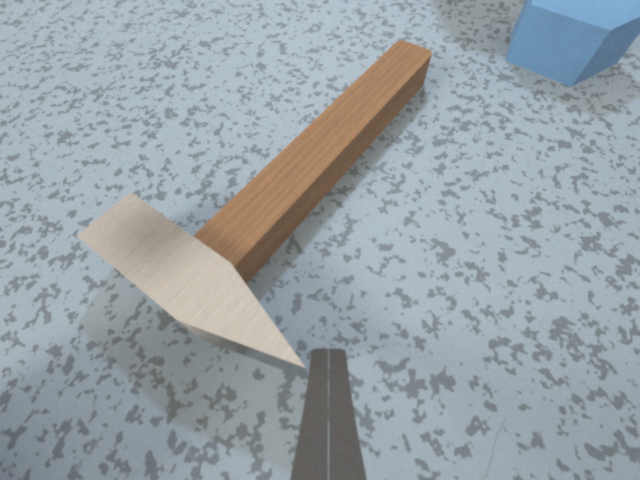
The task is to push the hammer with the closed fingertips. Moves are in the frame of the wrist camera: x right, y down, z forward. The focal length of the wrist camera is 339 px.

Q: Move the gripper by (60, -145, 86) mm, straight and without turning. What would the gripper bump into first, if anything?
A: The hammer
